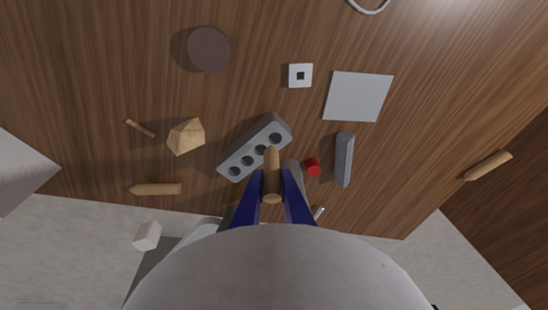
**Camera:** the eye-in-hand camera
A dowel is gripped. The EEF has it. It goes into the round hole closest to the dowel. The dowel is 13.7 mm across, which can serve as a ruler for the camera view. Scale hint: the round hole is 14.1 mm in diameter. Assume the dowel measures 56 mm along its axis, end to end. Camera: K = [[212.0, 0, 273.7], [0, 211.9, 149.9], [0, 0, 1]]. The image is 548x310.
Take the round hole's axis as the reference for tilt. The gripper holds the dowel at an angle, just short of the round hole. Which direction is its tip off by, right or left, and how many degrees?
Right, 5 degrees
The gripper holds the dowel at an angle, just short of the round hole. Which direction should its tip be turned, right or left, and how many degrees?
Left, 5 degrees
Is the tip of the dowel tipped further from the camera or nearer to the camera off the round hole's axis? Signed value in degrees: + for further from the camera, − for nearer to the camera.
-9
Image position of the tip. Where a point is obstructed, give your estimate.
[270, 146]
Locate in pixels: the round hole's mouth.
[275, 138]
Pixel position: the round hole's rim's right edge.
[282, 137]
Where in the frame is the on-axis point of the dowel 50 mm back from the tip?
[272, 191]
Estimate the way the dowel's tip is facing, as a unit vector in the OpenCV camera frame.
[-0.03, -0.70, 0.72]
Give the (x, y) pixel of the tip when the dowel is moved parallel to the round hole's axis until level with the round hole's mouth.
[269, 138]
